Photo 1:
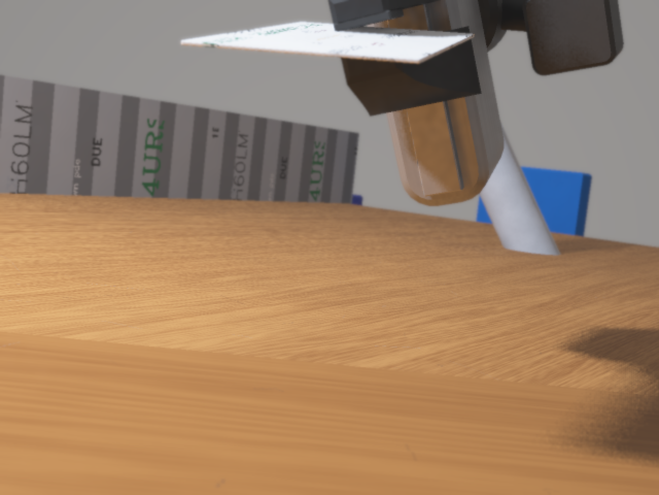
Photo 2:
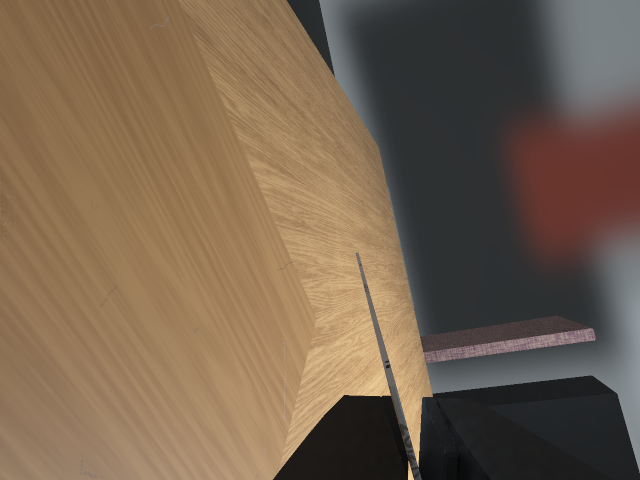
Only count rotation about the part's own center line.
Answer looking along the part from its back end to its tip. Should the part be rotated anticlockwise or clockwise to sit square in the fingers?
Clockwise
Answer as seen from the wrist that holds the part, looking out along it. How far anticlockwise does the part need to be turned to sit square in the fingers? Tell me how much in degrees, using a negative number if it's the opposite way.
-16
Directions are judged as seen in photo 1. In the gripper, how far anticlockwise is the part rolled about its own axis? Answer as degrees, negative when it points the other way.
-16
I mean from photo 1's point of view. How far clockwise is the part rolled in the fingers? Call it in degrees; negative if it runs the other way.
16
